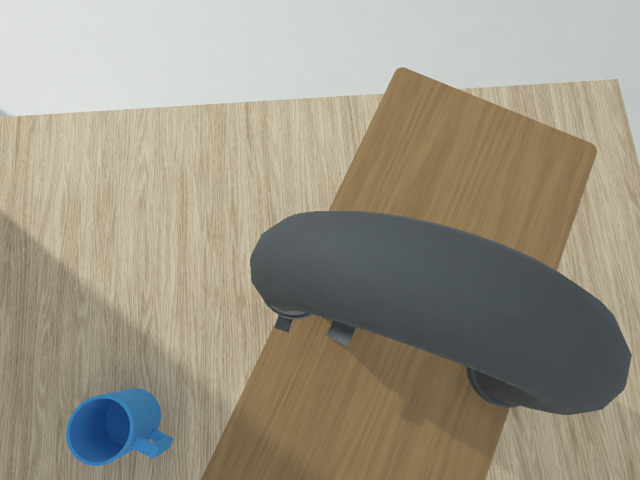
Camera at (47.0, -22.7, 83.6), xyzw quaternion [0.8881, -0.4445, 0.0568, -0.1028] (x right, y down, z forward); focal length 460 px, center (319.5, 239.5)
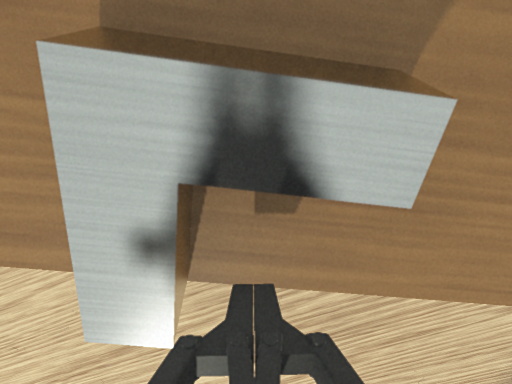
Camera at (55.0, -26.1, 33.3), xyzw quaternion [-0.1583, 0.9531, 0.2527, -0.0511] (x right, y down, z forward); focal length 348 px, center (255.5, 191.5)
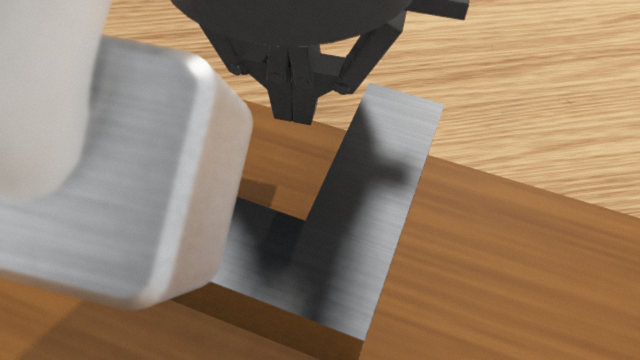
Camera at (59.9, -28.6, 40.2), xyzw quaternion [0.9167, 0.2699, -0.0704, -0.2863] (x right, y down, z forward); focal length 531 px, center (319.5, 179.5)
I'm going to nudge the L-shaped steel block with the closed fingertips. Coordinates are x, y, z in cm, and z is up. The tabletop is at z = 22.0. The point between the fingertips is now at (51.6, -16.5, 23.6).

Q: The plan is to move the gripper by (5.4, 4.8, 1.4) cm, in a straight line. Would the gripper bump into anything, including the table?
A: Yes

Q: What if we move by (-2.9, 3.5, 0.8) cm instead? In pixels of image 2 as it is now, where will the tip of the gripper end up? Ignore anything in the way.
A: (290, 378)

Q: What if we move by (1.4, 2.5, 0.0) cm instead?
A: (201, 326)

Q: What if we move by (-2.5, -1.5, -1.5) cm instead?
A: (320, 254)

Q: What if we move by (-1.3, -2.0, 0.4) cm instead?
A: (305, 272)
